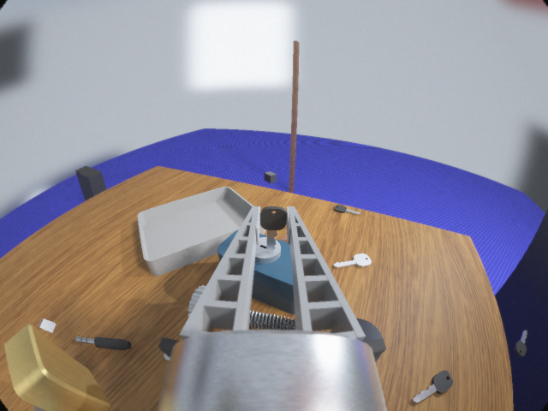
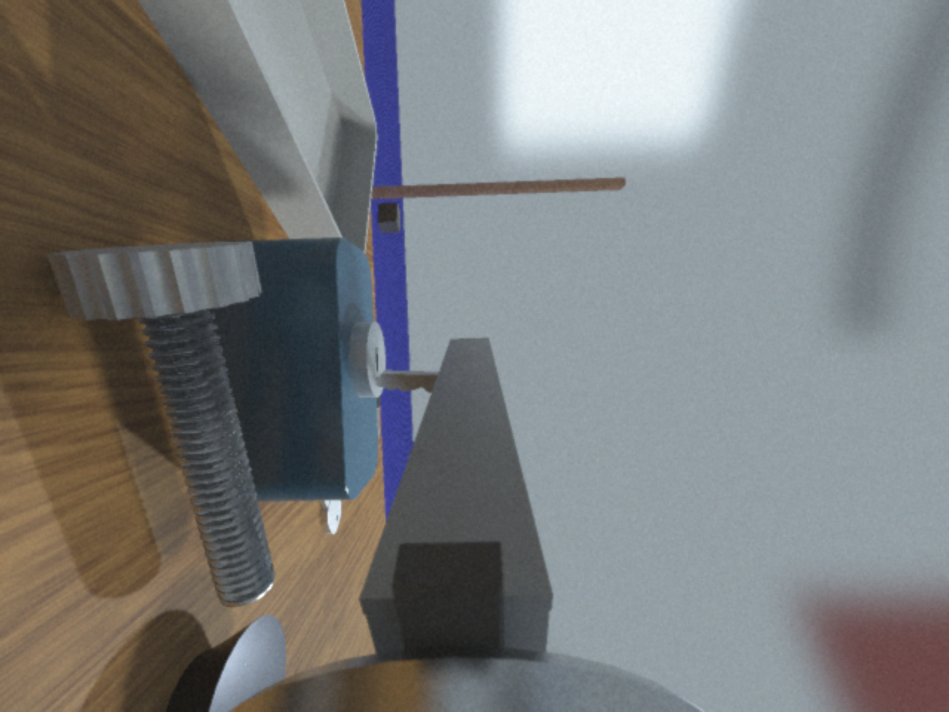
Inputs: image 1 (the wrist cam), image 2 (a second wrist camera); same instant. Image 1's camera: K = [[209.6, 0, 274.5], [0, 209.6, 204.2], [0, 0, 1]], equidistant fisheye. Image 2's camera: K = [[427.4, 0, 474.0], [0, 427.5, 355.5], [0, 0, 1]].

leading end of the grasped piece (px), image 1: (271,251)
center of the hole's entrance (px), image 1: (264,247)
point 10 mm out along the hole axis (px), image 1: (264,238)
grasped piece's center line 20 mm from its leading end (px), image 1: (272,234)
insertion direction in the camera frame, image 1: [-0.01, 0.87, 0.49]
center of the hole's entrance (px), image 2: (376,359)
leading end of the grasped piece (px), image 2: (376,381)
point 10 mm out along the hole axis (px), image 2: (402,358)
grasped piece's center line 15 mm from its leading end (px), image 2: (415,382)
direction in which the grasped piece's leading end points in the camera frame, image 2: [-1.00, -0.02, 0.02]
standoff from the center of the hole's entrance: 0.2 mm
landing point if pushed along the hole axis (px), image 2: (376,381)
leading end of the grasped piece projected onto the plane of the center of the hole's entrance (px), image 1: (271,251)

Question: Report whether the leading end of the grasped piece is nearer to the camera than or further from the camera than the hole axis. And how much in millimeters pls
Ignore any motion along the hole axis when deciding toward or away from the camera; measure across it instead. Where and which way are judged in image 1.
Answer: 6.6 mm nearer

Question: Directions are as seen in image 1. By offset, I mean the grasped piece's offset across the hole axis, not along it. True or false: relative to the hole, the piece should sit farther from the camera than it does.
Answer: True

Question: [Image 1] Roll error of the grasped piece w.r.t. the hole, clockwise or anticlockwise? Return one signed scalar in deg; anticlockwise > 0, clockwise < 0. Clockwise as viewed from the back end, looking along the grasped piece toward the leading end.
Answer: +28

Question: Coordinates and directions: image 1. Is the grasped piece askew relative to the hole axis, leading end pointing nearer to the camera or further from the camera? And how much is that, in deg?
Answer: 2 degrees further

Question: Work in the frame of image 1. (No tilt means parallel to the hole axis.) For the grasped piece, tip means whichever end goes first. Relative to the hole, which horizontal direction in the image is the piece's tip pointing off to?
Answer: Left

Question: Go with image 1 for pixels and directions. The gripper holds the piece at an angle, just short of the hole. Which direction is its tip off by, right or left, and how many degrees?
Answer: Left, 2 degrees

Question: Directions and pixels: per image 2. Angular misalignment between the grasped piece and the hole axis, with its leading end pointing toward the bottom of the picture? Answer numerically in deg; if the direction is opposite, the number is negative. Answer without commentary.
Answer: -3
